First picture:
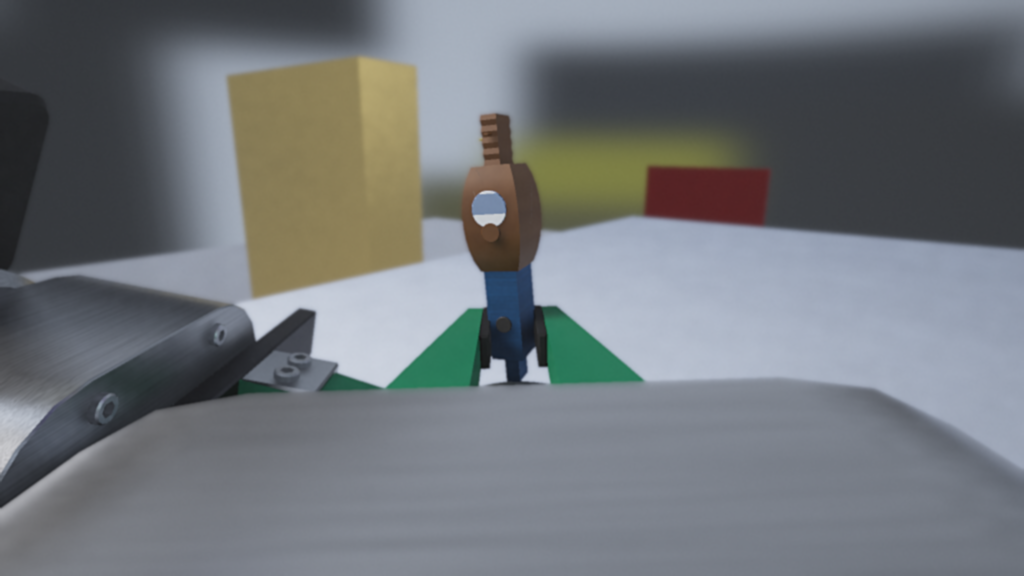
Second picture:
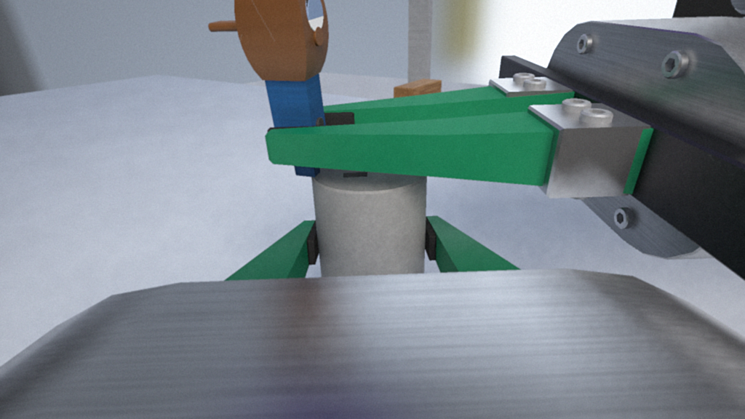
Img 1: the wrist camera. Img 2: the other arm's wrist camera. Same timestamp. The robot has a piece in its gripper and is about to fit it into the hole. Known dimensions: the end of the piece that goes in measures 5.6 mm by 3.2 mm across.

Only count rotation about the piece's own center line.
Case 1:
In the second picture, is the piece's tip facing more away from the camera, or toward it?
away

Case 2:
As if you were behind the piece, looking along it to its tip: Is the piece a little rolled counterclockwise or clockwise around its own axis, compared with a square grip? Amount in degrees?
20° clockwise

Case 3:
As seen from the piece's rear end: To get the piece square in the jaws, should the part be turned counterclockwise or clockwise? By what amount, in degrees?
20° counterclockwise
